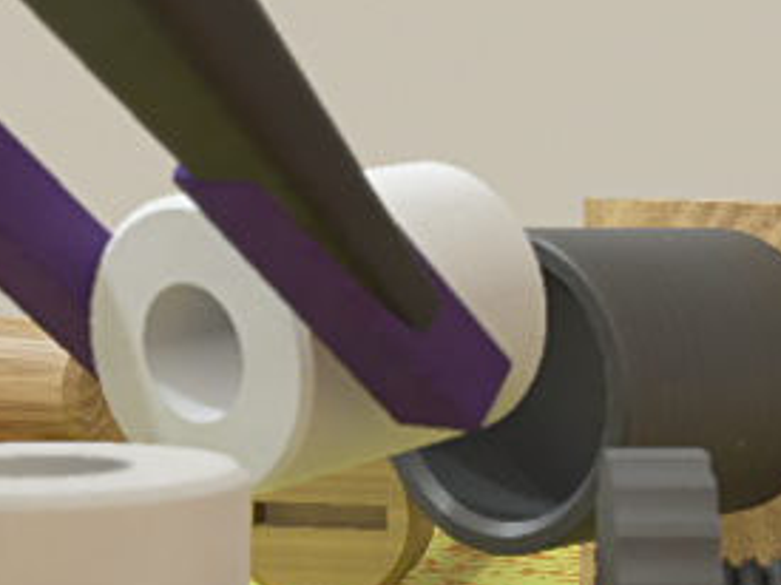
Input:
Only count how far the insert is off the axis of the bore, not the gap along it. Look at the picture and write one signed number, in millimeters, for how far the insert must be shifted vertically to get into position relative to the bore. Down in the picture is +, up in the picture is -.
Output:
+9.6 mm

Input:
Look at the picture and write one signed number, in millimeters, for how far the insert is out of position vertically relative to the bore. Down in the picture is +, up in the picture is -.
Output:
-9.6 mm

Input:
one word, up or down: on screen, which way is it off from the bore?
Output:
up

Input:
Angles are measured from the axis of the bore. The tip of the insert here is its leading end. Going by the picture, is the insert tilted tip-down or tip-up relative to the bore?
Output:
tip-up

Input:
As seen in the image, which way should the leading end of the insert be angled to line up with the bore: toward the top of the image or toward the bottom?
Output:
bottom

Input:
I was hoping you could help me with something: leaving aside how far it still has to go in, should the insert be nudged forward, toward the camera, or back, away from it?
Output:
back

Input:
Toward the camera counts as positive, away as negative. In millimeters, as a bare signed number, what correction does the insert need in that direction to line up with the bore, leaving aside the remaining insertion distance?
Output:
-1.1
